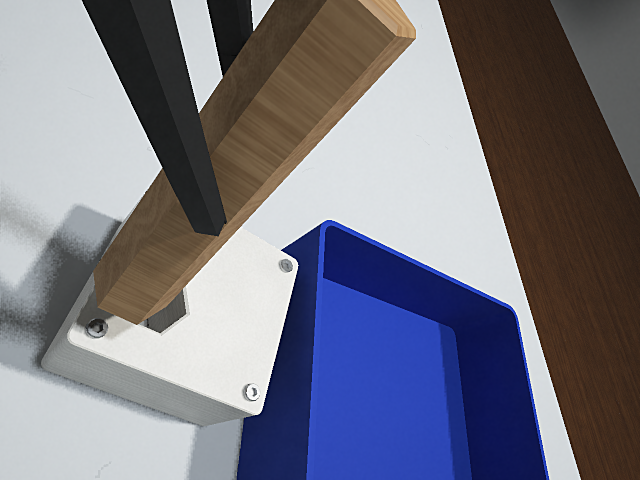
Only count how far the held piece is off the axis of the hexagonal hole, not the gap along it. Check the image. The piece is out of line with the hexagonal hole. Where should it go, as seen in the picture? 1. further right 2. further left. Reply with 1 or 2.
1
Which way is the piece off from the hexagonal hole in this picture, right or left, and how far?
Left, 11.2 mm
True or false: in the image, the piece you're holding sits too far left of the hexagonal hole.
True
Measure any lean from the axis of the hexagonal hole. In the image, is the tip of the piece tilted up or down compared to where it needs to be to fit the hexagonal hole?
down
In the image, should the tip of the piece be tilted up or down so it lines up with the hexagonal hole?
up
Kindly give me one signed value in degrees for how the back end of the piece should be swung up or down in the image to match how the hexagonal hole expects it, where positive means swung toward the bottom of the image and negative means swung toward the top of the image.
+12°
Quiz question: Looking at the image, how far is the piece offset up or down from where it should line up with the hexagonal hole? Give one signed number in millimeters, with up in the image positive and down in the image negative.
-5.1 mm
